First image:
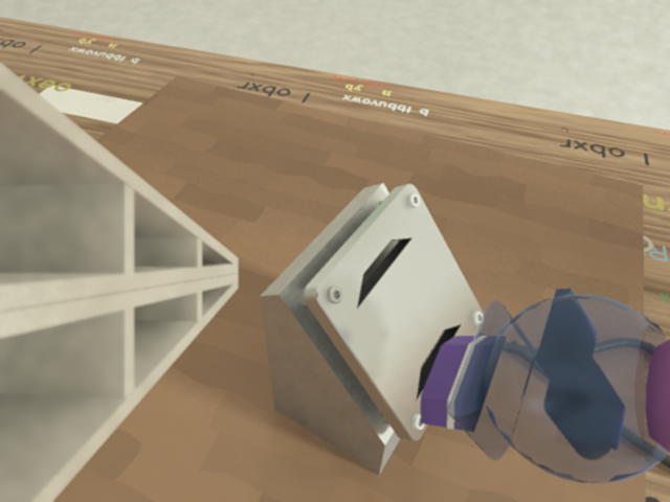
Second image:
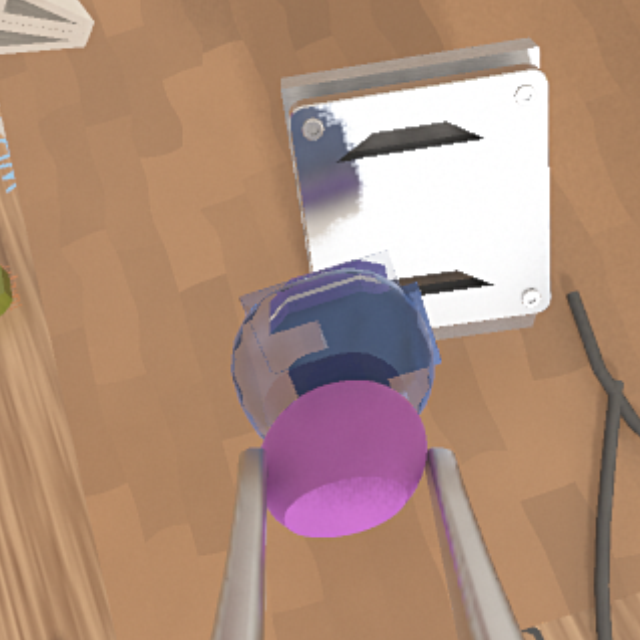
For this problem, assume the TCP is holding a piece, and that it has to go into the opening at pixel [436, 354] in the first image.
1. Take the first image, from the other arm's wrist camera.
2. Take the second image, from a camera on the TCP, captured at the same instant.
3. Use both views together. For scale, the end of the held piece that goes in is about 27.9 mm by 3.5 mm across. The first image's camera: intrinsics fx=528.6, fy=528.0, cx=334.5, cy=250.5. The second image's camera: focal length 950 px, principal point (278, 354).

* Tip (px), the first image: (434, 373)
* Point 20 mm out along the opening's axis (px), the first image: (488, 356)
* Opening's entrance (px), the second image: (424, 285)
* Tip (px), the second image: (324, 275)
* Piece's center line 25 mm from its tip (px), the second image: (329, 329)
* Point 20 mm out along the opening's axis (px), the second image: (435, 323)
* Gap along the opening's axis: 21.8 mm
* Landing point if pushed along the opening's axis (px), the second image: (320, 236)
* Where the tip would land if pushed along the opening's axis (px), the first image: (375, 369)
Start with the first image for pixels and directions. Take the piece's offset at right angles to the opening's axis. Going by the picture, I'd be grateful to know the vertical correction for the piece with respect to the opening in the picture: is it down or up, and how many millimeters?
Up, 5.8 mm
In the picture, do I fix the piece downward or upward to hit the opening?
Fix it upward in the picture.
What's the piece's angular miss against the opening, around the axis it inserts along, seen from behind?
10 degrees counterclockwise
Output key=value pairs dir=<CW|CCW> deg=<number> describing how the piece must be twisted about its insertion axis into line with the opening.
dir=CW deg=10
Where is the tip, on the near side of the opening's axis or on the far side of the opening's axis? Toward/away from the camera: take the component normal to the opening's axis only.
Near side
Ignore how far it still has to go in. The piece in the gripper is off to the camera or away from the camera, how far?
To the camera, 29.7 mm.
